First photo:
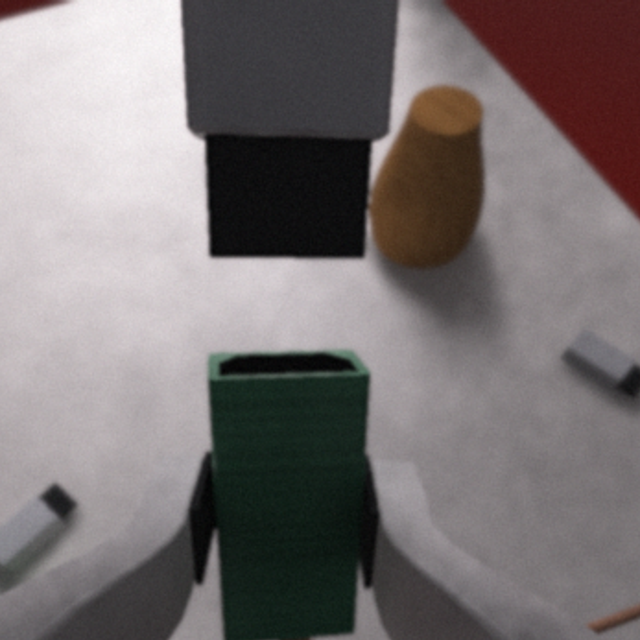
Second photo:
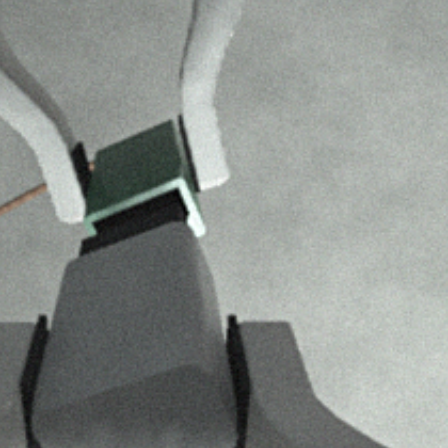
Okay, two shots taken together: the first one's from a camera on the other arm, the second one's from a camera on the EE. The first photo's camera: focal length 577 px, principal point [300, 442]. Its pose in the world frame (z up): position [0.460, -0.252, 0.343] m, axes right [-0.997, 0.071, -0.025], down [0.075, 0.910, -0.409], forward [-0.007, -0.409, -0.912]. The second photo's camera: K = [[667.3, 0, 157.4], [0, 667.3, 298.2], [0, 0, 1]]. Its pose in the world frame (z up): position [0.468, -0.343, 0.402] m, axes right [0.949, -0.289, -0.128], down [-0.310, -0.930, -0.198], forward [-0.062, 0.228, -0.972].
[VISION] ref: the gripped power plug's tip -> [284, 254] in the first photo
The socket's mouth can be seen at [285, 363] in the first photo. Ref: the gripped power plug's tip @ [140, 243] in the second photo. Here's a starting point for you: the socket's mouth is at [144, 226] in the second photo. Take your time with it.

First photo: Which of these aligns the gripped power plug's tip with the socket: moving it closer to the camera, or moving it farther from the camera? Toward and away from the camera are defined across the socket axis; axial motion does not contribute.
Farther
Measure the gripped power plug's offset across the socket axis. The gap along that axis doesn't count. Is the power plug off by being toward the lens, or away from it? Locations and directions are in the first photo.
Toward the lens, 3.2 mm.
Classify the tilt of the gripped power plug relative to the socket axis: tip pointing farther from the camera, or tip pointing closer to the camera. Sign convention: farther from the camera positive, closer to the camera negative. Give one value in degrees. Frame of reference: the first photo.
0
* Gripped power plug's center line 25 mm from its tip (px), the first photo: [287, 21]
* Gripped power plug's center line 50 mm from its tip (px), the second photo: [135, 420]
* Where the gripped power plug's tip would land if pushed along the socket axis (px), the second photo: [140, 212]
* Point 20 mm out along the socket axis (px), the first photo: [285, 216]
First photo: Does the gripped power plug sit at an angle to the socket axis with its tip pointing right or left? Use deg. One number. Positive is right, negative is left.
-1
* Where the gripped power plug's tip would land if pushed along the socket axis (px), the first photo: [284, 369]
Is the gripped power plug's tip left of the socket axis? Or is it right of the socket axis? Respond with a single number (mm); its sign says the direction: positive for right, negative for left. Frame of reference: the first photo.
-0.1
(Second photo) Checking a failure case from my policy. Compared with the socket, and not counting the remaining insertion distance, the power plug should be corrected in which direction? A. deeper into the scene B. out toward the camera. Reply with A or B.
A
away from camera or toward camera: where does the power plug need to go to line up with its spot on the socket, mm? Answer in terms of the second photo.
away from camera, 3.1 mm
